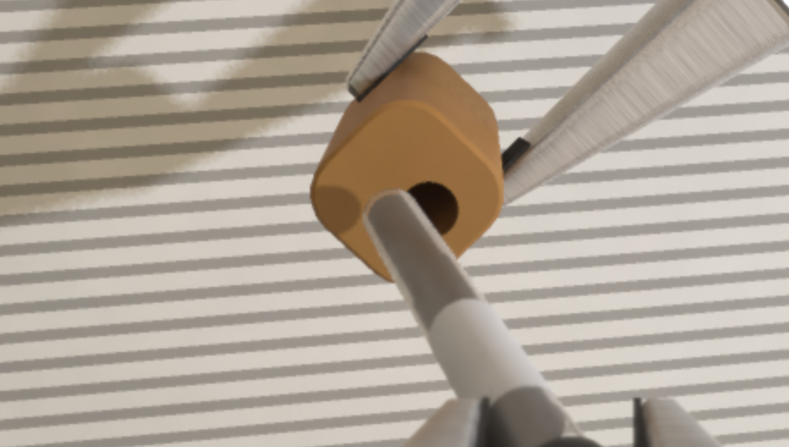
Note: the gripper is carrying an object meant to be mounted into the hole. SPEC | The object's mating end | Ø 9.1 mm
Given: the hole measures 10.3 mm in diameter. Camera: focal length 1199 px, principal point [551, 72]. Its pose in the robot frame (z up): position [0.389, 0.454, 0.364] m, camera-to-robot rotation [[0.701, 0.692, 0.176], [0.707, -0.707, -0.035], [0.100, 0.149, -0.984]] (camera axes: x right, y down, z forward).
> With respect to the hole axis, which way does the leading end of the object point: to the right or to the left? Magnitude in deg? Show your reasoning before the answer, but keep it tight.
Leading end at [389, 213]
50 mm back along its center line: [467, 336]
If it were straight, that would be at [362, 335]
The difference has a component of 103.6 px to the right
At about 8.19 px/mm, that's 103.6 / 8.19 = 12.6 mm
Its back end leans asin(12.6 / 50) = 15° that way, so its leading end points to the left
So: 15° left
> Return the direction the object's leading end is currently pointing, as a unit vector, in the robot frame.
[-0.19, -0.12, -0.97]
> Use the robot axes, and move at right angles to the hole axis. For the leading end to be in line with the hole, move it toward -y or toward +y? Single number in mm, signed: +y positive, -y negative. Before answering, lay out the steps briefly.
Move to the right ≈ 6.3 mm, along [0.82, 0.57, 0.03]
Move further from the camera ≈ 1.7 mm, along [0.57, -0.82, -0.04]
y: 6.3 × 0.57 + 1.7 × -0.82 = 2.2 mm
So: 2.2
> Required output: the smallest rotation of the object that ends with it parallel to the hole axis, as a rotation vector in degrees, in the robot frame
[9, -11, 0]
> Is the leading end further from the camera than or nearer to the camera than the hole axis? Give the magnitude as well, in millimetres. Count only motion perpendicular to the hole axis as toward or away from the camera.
1.7 mm nearer
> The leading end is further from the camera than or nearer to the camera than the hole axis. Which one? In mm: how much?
1.7 mm nearer
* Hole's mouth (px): [428, 210]
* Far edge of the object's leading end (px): [385, 237]
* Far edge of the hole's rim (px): [424, 238]
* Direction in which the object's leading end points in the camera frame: [-0.32, -0.19, 0.93]
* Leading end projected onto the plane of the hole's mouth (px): [393, 195]
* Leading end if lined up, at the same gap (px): [426, 230]
